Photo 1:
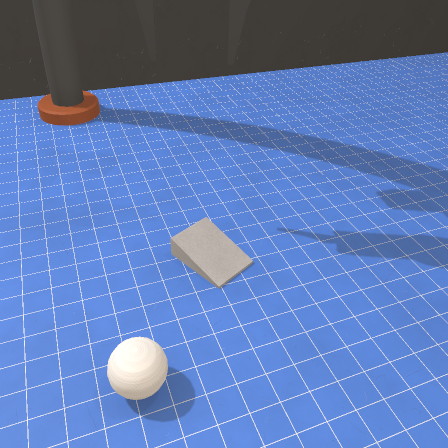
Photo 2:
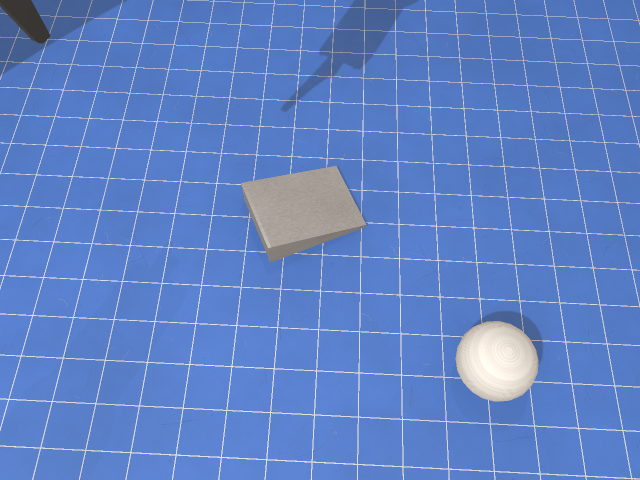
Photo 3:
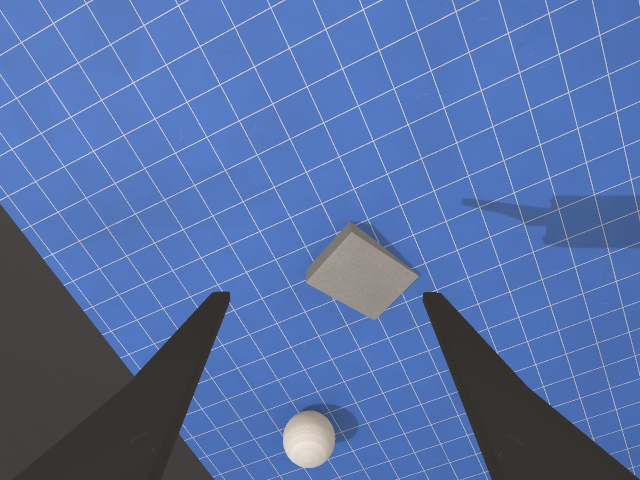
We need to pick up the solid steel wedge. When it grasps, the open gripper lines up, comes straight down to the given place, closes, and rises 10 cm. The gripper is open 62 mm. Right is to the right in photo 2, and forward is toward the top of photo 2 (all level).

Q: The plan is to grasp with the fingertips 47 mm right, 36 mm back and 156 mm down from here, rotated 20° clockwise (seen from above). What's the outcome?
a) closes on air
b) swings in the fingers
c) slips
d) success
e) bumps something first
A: e
